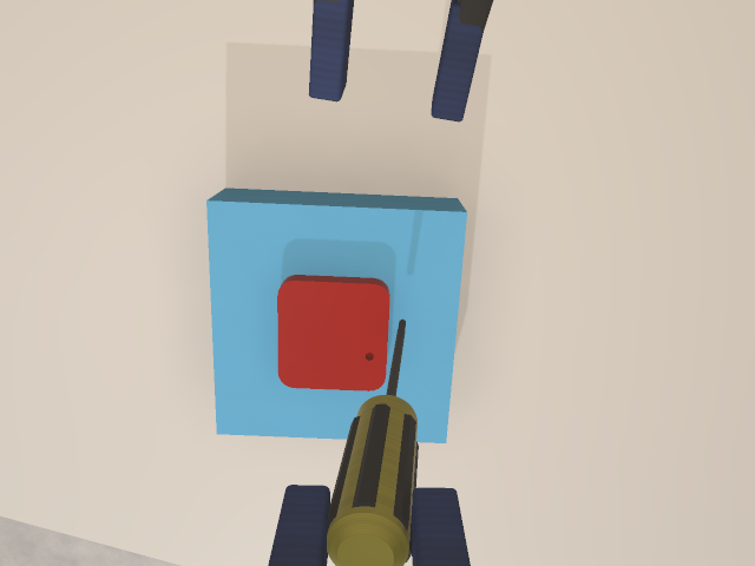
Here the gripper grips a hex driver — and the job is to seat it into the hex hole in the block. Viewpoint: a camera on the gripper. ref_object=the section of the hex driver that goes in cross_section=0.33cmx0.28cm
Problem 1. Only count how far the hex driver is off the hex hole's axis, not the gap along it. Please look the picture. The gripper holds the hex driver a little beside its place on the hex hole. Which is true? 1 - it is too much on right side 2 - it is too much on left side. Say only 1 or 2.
1

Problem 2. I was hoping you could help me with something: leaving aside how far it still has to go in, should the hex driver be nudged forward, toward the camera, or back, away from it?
back

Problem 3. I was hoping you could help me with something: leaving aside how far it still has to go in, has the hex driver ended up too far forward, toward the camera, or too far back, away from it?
forward

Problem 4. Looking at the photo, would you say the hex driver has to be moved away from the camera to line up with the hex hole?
Yes

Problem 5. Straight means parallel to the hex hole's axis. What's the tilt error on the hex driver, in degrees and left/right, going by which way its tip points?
6° right

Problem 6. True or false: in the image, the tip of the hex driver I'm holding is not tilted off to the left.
True
